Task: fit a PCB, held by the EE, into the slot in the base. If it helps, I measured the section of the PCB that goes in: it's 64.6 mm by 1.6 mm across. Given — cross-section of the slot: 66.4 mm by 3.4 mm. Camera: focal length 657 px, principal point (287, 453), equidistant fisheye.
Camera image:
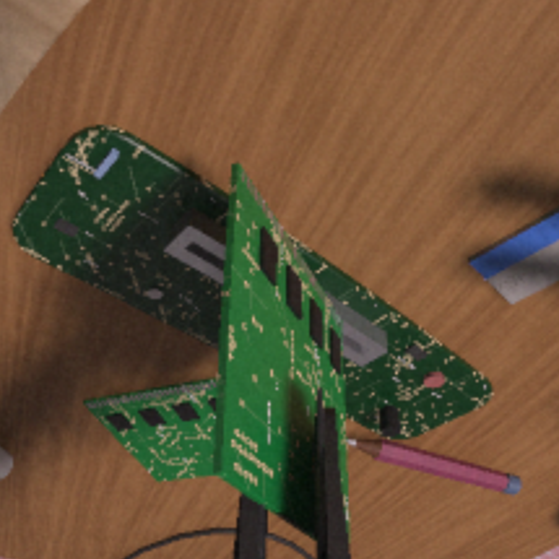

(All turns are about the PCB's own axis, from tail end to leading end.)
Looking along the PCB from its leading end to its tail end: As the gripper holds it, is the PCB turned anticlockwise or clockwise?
clockwise
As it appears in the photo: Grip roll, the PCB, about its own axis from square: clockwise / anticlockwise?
anticlockwise
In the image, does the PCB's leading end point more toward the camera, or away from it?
away
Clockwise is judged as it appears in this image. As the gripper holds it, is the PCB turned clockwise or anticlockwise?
anticlockwise
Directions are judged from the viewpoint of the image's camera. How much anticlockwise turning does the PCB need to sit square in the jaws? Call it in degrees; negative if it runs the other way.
-23.0
